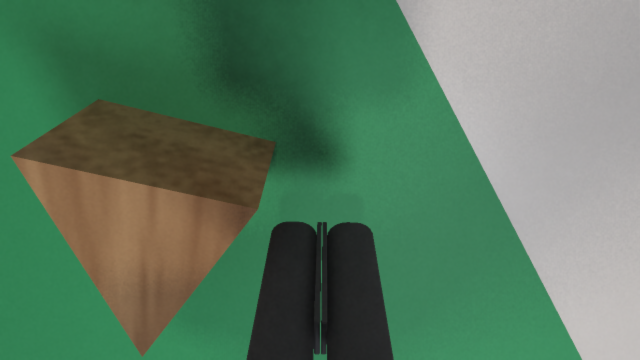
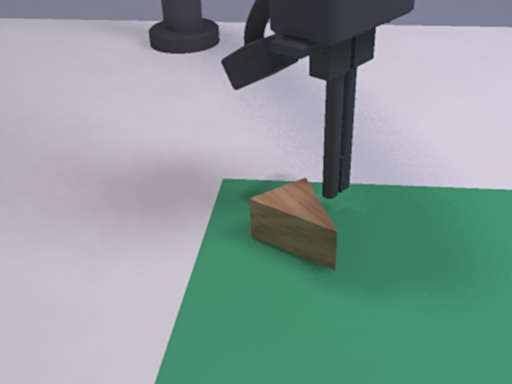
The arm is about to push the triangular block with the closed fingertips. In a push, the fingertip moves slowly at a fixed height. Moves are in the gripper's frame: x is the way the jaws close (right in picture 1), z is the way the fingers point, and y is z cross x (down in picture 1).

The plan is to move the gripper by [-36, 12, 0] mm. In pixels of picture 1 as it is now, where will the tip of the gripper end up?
[185, 267]

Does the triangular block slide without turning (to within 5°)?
No.
